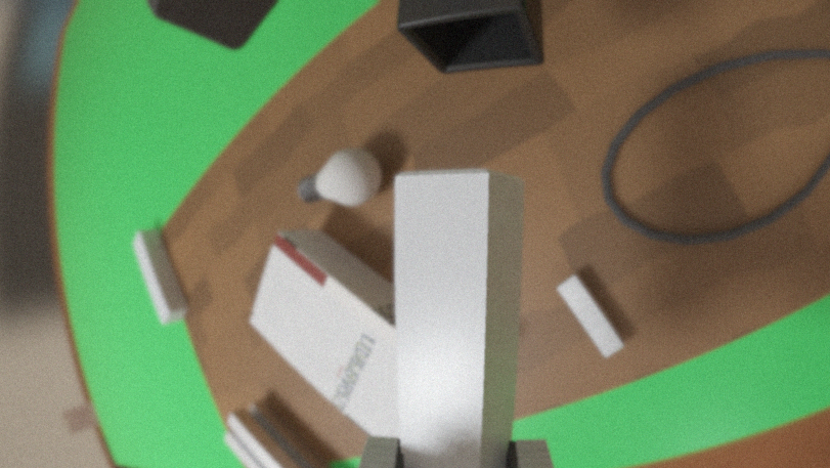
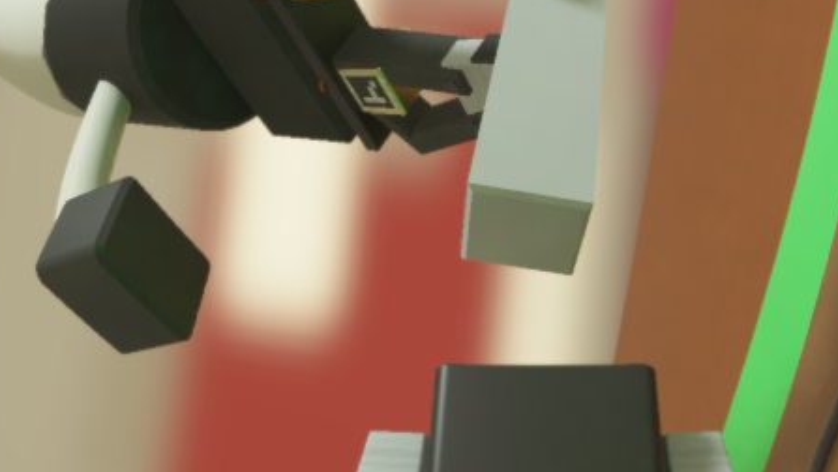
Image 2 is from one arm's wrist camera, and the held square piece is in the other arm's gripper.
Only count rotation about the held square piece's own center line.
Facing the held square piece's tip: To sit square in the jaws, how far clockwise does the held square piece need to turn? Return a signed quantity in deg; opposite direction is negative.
-27

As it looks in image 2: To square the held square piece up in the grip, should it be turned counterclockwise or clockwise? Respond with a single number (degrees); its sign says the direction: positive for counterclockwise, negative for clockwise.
27
